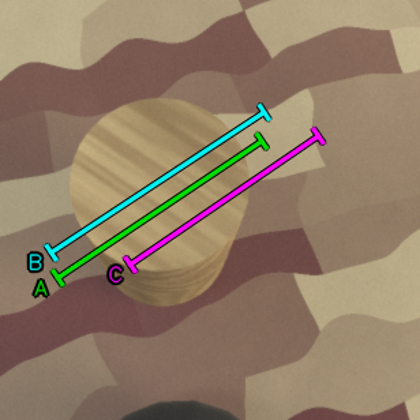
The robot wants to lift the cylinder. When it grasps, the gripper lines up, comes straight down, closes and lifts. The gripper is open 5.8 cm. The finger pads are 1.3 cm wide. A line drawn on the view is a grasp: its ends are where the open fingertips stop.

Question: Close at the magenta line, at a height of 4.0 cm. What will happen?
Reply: A finger hits the cylinder on the way in.
